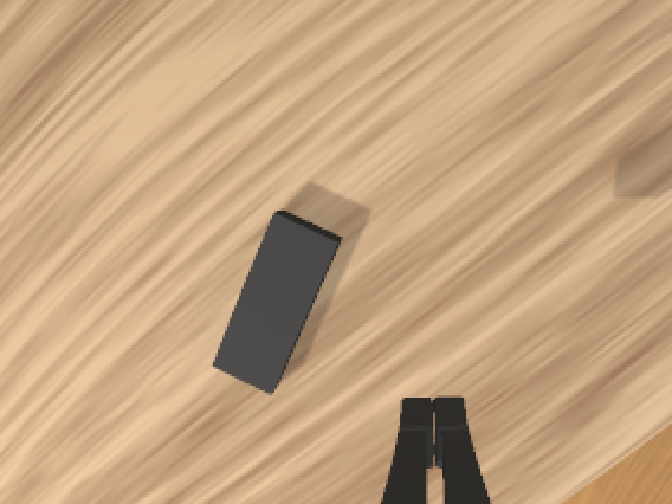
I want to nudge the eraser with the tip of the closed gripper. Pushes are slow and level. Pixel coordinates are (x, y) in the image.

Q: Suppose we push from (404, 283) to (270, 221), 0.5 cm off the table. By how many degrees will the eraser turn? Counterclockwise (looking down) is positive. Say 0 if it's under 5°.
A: 46
